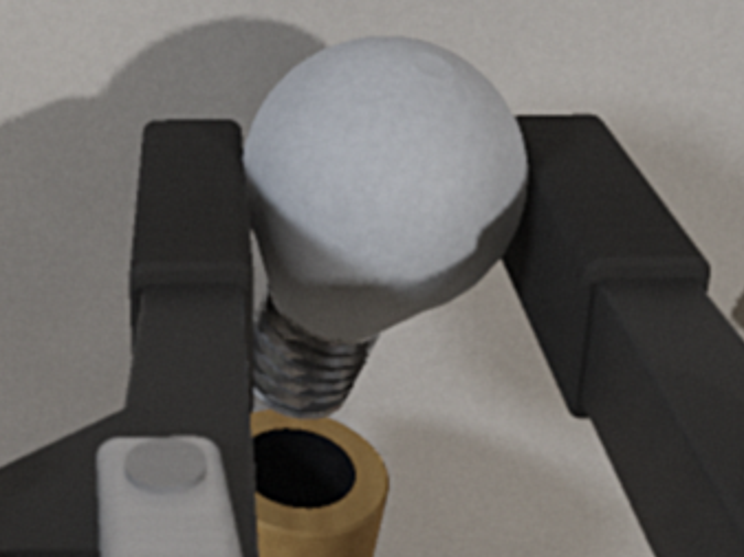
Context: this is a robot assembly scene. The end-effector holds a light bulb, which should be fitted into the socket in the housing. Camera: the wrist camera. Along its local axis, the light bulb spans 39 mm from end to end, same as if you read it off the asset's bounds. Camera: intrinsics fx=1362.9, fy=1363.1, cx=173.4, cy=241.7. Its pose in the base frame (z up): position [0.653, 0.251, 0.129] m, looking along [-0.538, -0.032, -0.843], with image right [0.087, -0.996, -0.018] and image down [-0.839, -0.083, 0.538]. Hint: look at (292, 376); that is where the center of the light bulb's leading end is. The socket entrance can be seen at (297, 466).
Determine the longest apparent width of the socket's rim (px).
120 px
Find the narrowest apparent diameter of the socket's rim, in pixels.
79 px
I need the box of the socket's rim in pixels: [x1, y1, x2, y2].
[237, 427, 356, 509]
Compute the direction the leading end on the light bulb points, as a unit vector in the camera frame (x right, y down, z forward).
[-0.24, 0.72, 0.65]
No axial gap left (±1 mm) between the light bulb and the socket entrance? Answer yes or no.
No
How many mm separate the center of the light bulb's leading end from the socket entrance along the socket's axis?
12.8 mm
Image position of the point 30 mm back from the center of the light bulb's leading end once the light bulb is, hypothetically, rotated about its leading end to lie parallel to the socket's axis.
(338, 110)
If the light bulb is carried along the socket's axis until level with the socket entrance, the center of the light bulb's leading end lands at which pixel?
(276, 472)
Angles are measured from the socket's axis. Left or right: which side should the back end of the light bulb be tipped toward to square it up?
Left
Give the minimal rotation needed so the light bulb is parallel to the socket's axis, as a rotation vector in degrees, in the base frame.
[0, 9, 9]
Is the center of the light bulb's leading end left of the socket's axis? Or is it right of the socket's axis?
Left
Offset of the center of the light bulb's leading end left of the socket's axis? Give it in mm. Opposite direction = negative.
2.0
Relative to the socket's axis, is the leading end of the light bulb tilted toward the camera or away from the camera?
Away
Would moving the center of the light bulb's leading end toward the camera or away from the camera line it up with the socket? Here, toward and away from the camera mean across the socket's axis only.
Away
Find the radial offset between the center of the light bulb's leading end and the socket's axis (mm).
2.5 mm
